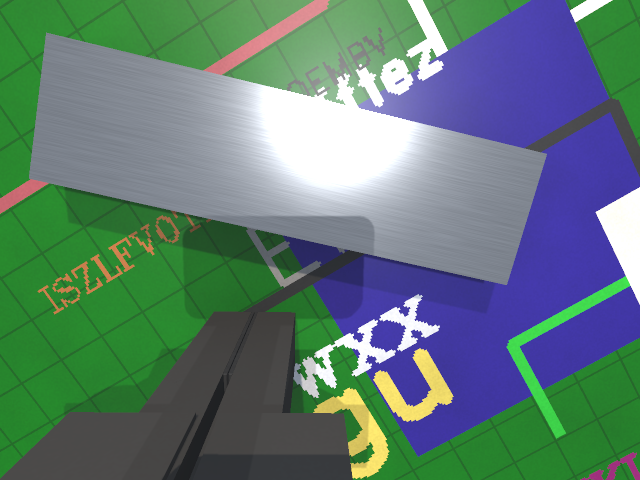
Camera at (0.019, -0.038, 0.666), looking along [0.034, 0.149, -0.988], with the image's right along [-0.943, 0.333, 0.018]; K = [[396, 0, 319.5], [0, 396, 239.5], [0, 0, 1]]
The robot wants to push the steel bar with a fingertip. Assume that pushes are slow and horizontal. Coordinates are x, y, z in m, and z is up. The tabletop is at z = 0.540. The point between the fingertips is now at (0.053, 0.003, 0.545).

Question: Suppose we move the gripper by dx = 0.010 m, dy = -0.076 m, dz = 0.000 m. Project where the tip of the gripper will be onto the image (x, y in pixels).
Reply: (129, 117)

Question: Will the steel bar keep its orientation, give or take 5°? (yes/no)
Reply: no
